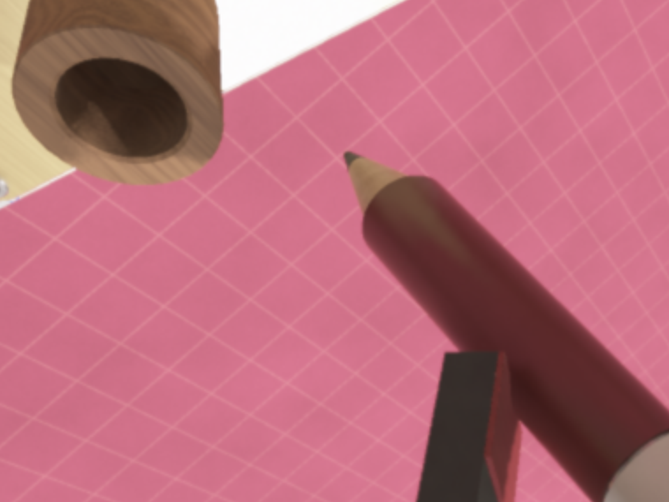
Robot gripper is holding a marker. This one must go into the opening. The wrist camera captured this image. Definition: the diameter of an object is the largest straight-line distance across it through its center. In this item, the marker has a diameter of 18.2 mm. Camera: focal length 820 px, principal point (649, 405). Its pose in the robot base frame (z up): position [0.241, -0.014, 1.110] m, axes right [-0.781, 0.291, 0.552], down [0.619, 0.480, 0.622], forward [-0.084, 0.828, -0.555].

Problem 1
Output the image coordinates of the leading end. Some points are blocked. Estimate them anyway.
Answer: (347, 154)
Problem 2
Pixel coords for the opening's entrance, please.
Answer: (123, 112)
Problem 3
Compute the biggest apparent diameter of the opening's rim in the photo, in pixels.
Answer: 137
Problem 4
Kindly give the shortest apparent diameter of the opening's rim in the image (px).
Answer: 94
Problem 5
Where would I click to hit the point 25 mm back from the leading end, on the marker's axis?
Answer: (410, 221)
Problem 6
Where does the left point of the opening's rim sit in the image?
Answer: (55, 106)
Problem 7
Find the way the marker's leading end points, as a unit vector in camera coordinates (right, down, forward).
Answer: [-0.63, -0.63, 0.44]
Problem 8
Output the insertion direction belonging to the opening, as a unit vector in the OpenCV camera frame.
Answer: [-0.31, -0.77, 0.56]
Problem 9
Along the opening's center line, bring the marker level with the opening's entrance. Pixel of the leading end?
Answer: (346, 149)
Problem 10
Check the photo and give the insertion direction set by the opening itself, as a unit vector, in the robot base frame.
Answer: [-0.28, 0.00, -0.96]
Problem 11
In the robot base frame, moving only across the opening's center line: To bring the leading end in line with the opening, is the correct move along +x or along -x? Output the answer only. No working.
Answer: +x
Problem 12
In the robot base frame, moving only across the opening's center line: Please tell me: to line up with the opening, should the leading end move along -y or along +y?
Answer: -y
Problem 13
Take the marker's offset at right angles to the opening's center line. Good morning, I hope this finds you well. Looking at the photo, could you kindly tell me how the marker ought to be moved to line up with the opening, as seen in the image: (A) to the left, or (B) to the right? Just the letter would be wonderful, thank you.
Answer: A
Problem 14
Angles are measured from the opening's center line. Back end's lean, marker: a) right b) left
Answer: a
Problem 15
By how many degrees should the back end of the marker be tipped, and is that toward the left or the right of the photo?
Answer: 20°, toward the left.
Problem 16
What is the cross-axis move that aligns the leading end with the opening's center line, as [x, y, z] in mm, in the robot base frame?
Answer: [26.8, -25.6, -7.9]
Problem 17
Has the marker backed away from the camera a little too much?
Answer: Yes
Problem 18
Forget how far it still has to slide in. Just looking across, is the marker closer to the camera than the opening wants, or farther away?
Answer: farther away
